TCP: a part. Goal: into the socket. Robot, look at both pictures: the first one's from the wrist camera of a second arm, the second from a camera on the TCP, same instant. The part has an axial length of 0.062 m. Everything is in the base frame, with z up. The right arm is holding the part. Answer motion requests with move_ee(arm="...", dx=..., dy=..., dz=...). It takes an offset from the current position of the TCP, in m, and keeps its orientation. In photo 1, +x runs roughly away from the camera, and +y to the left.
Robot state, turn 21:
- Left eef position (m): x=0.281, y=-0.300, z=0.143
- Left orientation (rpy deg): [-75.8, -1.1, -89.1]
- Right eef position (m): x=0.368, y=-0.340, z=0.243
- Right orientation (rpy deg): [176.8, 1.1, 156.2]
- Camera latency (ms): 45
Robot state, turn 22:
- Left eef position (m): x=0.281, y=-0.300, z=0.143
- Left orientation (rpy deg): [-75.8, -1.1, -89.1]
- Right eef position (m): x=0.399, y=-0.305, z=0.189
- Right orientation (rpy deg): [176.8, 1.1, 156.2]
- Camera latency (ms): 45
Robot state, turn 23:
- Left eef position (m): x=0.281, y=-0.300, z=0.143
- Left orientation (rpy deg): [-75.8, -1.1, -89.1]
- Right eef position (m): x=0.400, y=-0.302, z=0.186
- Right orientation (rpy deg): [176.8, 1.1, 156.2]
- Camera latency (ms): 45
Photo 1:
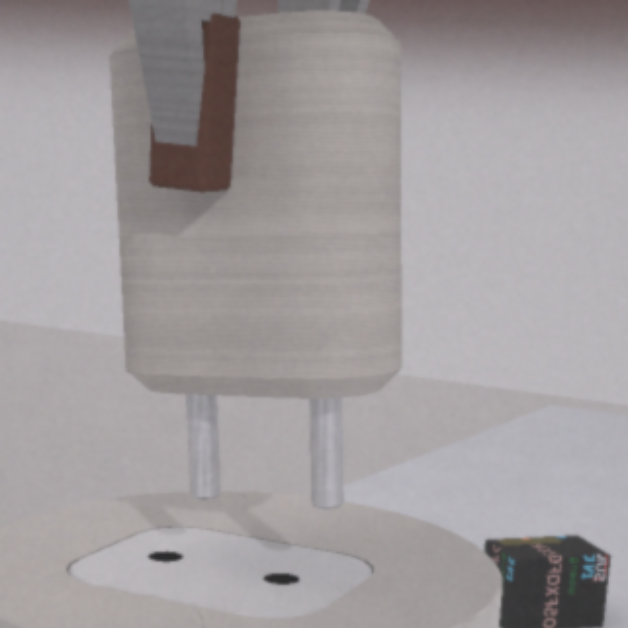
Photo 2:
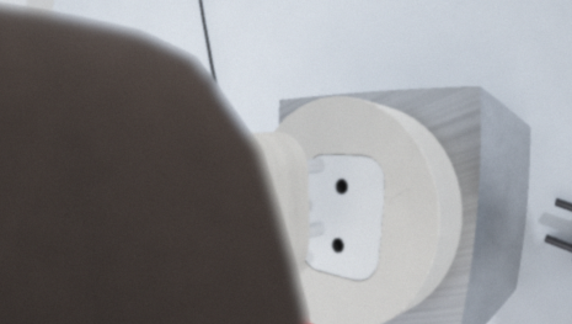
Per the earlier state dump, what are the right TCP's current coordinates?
x=0.400, y=-0.302, z=0.186

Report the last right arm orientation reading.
[176.8, 1.1, 156.2]

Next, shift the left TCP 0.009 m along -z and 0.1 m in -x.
move_ee(arm="left", dx=-0.100, dy=0.000, dz=-0.009)

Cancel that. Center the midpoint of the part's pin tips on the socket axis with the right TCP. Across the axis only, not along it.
move_ee(arm="right", dx=0.003, dy=0.006, dz=0.000)
